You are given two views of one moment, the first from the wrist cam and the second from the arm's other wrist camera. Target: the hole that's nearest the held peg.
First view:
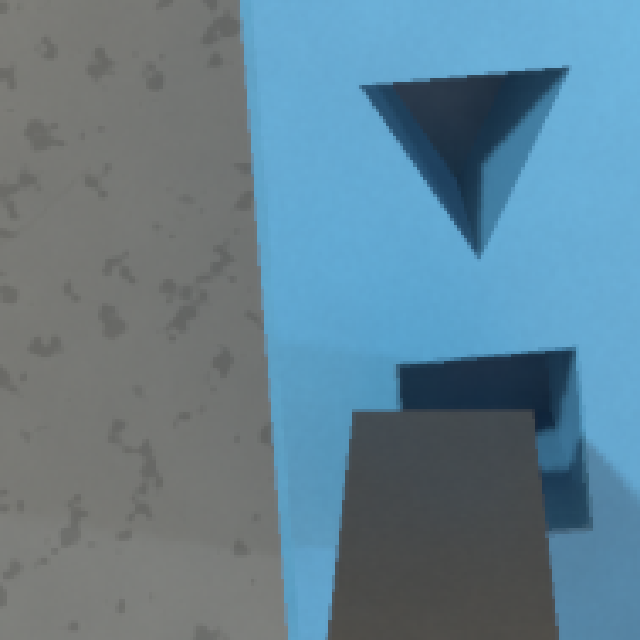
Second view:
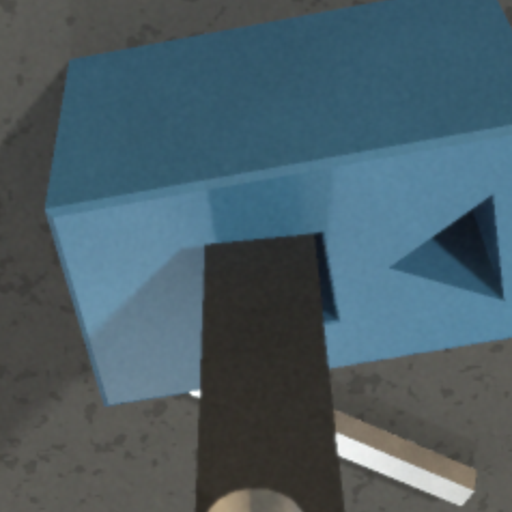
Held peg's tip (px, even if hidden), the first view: (443, 495)
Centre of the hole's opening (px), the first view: (493, 448)
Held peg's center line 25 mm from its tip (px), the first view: (443, 627)
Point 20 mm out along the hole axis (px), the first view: (514, 536)
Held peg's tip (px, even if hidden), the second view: (264, 282)
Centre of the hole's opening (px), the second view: (277, 287)
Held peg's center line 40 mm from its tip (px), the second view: (271, 439)
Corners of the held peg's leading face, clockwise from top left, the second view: (212, 246), (307, 236), (315, 318), (223, 327)
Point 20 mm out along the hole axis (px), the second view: (285, 362)
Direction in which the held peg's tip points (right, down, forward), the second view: [0.00, -0.47, 0.88]
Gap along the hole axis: 6.2 mm
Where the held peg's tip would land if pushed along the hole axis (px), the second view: (262, 260)
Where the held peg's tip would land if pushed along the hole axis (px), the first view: (438, 468)

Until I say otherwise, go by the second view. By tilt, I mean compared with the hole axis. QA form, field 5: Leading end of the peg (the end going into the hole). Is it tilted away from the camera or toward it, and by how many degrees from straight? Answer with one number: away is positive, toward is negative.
4°

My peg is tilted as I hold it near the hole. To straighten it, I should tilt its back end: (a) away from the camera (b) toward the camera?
a

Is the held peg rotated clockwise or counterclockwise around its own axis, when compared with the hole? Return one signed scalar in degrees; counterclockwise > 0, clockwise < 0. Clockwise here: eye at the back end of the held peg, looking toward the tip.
-4

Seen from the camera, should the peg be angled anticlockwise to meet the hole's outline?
Yes

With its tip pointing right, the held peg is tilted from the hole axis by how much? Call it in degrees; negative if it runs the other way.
1

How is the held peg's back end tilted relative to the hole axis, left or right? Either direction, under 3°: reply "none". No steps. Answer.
none

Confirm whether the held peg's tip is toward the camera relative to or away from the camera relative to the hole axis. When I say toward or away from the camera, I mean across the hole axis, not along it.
Toward

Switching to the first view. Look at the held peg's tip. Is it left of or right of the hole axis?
Left

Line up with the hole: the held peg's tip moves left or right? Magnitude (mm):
Right, 5.4 mm

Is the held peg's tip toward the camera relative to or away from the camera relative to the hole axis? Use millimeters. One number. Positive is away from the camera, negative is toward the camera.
0.8
